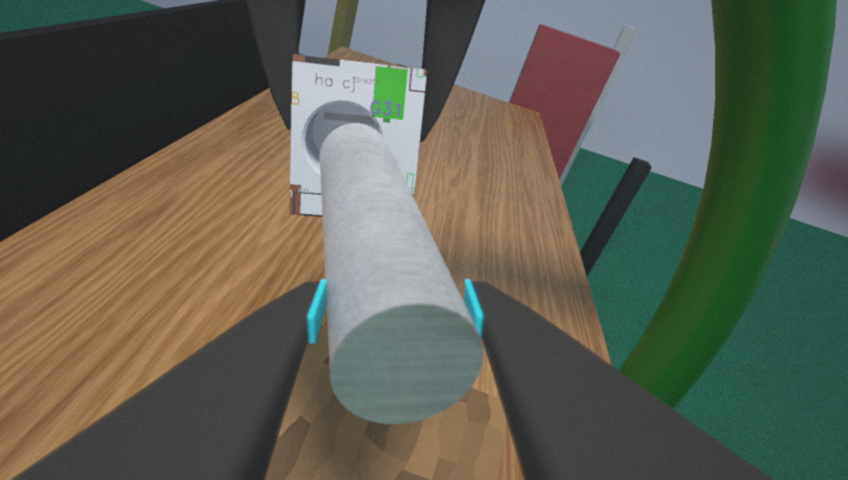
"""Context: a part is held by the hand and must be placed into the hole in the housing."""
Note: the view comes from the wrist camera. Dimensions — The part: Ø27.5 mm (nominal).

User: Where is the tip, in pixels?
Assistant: (355, 158)

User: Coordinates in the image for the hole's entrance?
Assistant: (343, 142)

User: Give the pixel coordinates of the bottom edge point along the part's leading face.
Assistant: (356, 191)

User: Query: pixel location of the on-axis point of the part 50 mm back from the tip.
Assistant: (368, 211)

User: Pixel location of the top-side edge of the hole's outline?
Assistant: (341, 103)

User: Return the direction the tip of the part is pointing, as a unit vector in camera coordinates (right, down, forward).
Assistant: [-0.20, -0.46, 0.86]

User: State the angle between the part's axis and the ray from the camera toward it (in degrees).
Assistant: 19°

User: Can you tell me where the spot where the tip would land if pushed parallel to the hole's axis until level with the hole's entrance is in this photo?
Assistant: (355, 151)

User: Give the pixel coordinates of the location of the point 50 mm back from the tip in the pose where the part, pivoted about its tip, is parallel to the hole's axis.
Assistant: (353, 186)

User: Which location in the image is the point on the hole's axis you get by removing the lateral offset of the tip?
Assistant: (341, 148)

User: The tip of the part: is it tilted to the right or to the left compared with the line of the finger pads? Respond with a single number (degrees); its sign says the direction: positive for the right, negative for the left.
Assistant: -9

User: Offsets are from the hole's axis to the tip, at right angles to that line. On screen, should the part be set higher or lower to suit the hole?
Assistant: higher

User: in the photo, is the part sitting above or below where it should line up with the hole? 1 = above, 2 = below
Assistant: 2

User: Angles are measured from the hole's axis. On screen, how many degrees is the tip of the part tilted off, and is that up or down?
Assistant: 9°, up

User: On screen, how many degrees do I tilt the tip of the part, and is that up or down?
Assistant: 9°, down

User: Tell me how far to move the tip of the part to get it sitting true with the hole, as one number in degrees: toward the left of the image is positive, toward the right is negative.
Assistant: -5°

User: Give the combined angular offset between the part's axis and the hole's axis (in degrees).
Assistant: 10°
